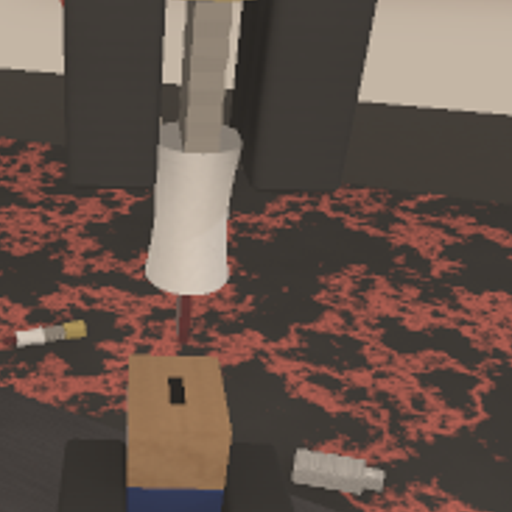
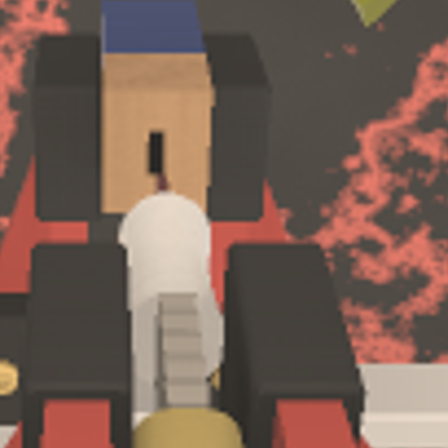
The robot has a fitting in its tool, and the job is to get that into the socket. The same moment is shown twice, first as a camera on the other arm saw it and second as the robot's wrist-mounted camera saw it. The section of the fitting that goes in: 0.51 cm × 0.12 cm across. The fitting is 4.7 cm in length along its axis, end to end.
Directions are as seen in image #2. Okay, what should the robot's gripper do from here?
It's lined up and straight, so guide it straight in.
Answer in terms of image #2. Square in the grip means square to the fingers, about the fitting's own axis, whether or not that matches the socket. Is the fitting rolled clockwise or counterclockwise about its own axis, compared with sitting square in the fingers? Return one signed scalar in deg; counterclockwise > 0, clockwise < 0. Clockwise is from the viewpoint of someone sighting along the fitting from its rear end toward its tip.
0
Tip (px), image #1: (181, 332)
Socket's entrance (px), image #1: (176, 390)
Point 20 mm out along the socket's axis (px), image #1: (189, 238)
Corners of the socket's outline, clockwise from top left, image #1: (167, 377), (183, 377), (186, 405), (170, 405)
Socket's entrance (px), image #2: (156, 153)
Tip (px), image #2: (160, 195)
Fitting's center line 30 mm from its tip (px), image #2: (181, 402)
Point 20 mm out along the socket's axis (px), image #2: (167, 264)
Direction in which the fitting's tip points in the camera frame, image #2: [0.01, -0.49, 0.87]
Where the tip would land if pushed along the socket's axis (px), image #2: (156, 153)
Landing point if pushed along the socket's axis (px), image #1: (176, 390)
